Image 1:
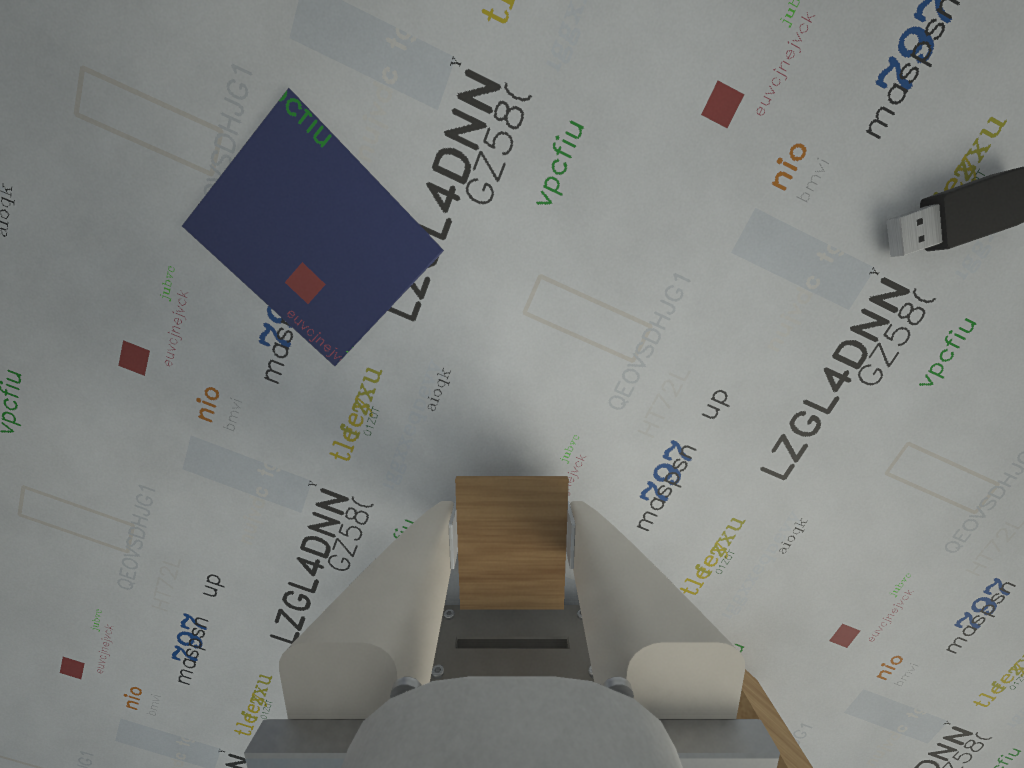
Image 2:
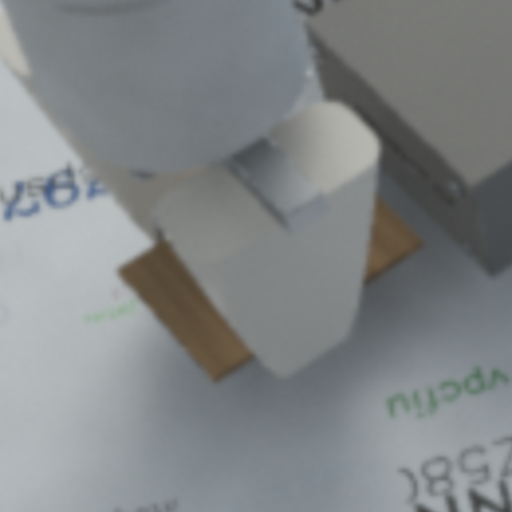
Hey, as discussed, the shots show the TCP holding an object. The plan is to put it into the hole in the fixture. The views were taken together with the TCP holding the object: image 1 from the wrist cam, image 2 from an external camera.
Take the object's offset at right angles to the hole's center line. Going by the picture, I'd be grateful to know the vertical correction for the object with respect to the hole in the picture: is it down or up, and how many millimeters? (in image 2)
Up, 4.0 mm
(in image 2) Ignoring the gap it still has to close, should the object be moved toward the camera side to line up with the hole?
Yes
